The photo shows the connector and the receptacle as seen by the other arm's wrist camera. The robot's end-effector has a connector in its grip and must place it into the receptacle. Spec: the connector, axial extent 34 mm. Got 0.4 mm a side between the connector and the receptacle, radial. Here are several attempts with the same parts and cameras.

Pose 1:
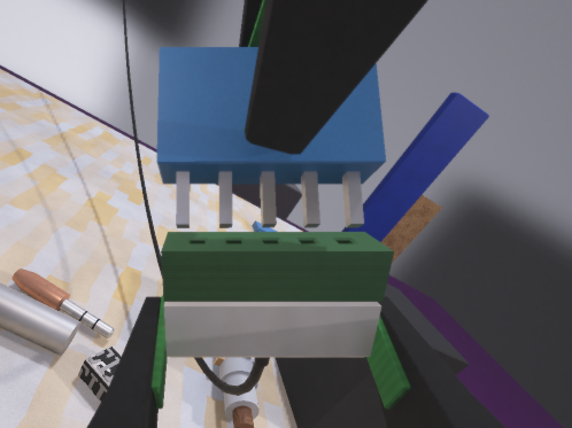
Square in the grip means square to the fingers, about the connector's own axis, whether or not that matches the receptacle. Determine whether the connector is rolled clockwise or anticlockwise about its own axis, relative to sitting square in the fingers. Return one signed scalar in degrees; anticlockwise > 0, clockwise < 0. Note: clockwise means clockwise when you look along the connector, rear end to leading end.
0

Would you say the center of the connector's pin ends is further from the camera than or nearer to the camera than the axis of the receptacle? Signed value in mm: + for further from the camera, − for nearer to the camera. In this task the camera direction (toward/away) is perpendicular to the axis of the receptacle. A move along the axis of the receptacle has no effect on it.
-9

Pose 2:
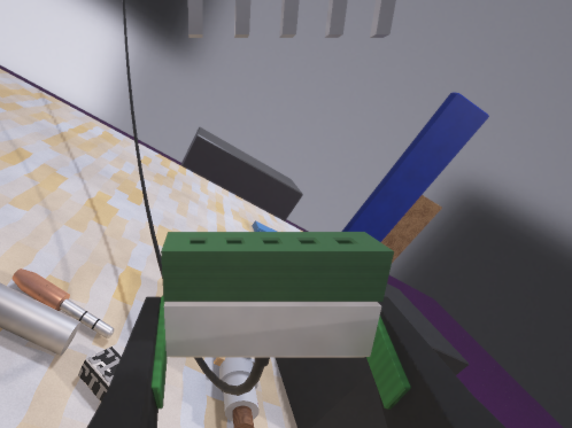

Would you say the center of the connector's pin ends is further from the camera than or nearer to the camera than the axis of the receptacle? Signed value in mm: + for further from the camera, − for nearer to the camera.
0

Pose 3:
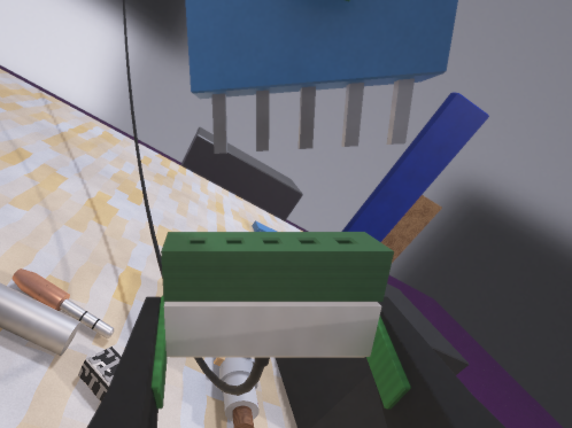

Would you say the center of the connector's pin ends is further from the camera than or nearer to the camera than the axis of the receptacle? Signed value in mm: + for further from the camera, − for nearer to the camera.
-1
